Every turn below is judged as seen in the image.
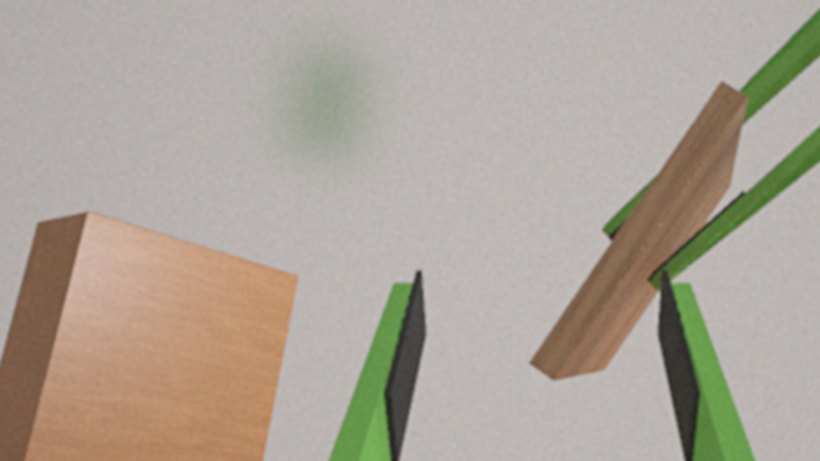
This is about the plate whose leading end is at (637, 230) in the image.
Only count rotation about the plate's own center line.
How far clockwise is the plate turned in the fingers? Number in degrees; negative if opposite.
-14
